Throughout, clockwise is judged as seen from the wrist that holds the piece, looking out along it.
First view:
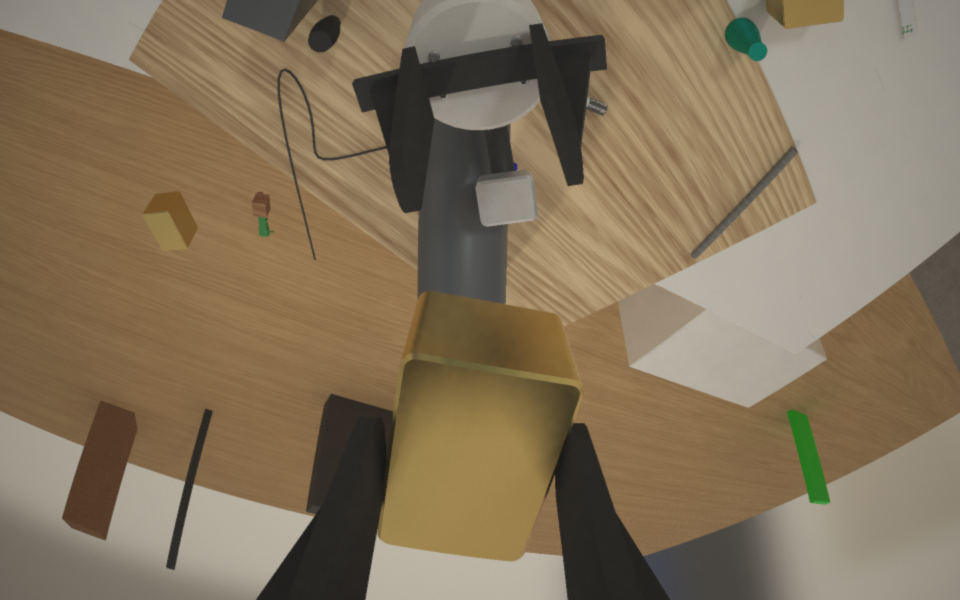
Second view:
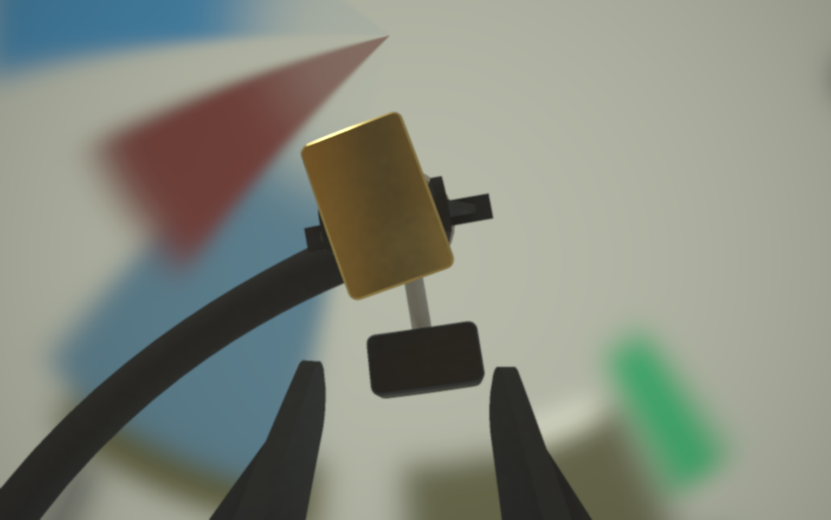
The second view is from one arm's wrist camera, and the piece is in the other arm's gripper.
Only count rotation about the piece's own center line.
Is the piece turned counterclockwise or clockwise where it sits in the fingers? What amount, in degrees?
Clockwise, 9°
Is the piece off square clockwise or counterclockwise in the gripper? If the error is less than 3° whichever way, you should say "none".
Clockwise
